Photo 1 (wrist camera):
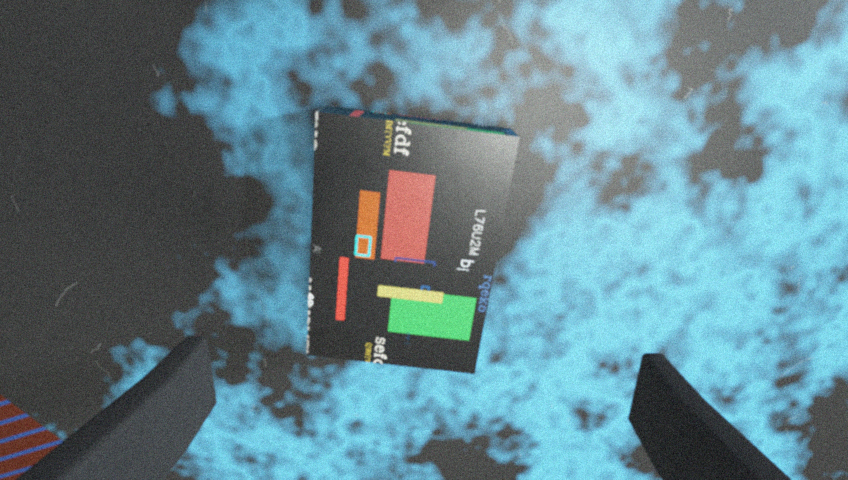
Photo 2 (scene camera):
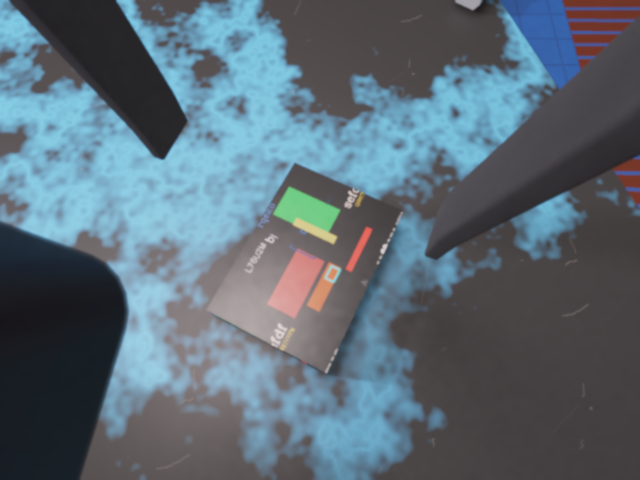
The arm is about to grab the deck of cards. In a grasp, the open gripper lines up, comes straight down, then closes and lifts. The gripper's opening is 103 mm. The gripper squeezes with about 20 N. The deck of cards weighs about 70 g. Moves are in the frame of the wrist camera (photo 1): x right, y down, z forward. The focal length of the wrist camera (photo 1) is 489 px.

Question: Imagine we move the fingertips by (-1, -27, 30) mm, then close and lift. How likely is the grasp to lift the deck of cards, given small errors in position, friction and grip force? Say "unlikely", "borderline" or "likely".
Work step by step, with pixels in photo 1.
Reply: Open fingertips: (251, 256) and (588, 268)
Their height above the table: 27 mm
Way in: clear.
Between the pads: nothing. They close 10 mm short of it.
Answer: unlikely

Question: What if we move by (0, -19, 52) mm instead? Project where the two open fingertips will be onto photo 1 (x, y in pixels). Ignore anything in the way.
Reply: (276, 277) and (570, 288)

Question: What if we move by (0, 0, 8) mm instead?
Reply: (225, 363) and (621, 378)

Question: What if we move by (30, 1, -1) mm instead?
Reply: (333, 377) and (759, 393)

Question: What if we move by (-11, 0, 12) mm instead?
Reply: (191, 360) and (575, 374)
